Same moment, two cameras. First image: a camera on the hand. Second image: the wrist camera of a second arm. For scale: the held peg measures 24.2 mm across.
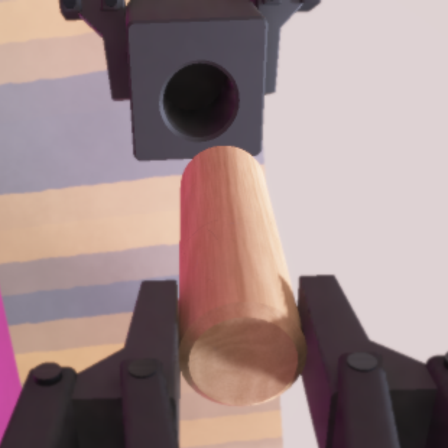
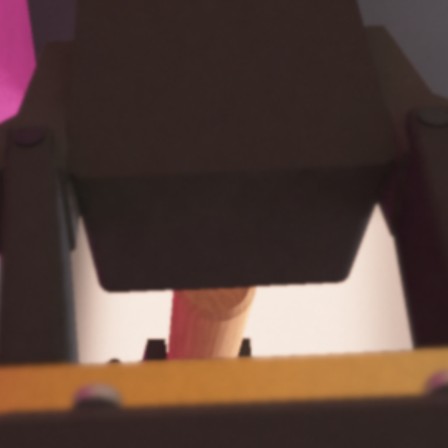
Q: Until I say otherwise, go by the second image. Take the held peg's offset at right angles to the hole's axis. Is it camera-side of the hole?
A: No.
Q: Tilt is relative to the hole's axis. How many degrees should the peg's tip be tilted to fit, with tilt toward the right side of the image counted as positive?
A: -4°
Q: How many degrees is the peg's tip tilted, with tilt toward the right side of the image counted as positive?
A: 4°
